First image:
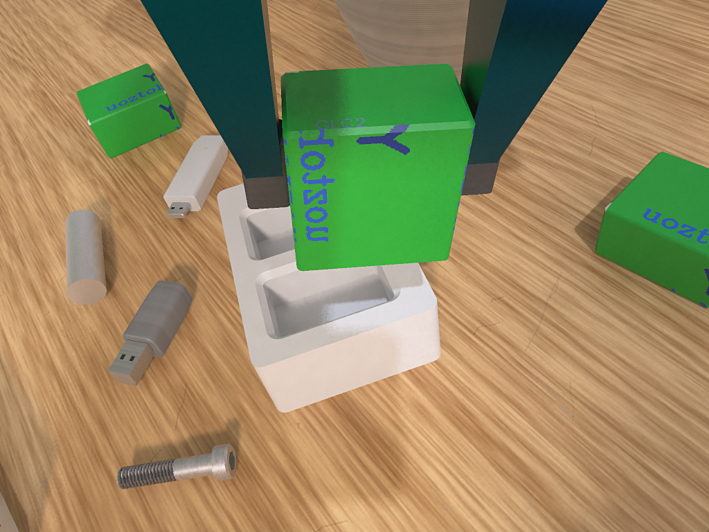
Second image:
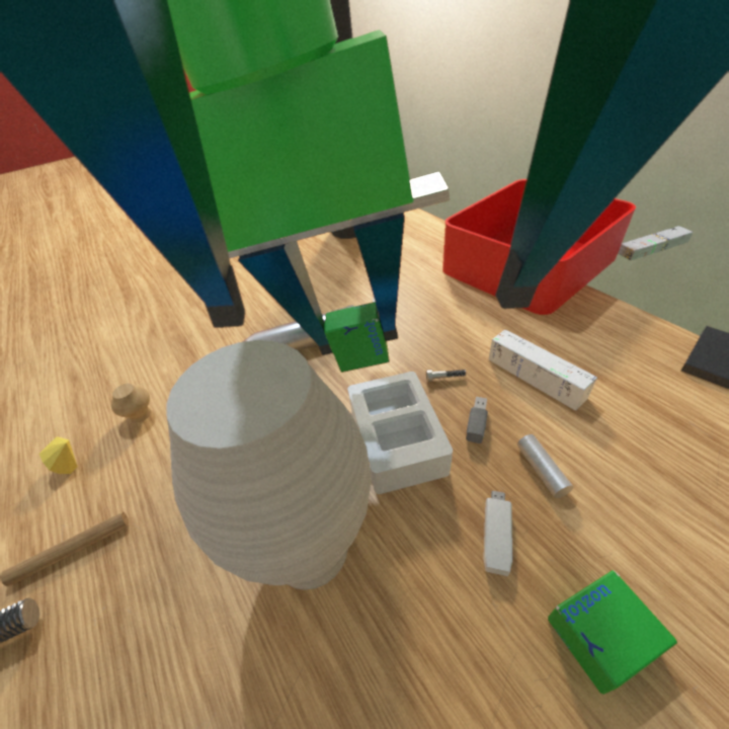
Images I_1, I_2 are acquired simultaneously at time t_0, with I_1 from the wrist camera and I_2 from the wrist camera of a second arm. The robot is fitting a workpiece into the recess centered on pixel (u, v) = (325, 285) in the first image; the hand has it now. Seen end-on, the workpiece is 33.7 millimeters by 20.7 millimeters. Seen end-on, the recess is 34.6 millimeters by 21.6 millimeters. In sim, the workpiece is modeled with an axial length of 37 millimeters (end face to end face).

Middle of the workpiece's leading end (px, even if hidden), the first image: (368, 234)
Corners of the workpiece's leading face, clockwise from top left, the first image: (297, 210), (428, 202), (444, 260), (301, 270)
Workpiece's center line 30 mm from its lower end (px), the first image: (372, 125)
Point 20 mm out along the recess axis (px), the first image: (310, 237)
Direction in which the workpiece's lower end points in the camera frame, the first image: [0.00, 0.65, 0.76]
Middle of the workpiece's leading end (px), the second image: (364, 358)
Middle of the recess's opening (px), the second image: (389, 396)
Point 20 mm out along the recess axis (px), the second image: (388, 377)
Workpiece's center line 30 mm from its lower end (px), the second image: (353, 324)
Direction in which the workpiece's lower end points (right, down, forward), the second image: [0.25, 0.71, 0.66]
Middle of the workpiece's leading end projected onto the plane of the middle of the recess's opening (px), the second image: (367, 387)
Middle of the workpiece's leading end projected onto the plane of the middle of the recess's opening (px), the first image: (382, 308)
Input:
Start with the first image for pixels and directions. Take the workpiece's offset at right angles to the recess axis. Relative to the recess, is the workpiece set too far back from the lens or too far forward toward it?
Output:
Too far forward toward the lens, 12.7 mm.
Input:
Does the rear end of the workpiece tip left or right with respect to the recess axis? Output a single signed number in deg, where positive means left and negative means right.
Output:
-9
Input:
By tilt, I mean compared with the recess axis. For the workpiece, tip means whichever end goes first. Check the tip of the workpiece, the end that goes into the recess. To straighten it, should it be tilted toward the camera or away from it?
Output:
Toward the camera
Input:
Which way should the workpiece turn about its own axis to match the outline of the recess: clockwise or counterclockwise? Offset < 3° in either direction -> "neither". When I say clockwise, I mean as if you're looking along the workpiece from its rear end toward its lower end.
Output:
Counterclockwise
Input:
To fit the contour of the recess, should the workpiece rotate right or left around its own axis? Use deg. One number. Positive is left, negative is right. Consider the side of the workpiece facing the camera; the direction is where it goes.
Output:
-11
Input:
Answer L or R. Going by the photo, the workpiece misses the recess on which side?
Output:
R
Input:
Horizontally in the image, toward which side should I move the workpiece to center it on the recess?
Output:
The left.
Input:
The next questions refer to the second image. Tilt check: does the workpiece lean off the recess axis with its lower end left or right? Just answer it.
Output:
Right
